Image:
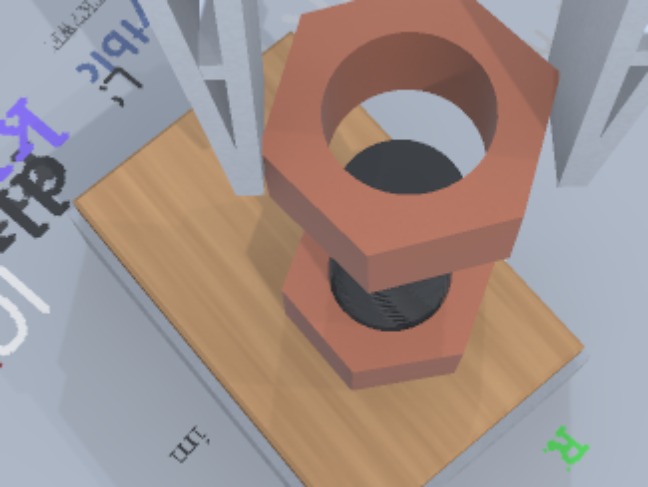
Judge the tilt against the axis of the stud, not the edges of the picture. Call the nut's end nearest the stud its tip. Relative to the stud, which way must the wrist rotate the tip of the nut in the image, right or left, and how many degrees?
Left, 2 degrees
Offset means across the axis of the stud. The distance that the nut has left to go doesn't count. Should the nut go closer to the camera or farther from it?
Closer
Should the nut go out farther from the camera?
No
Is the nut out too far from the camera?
Yes
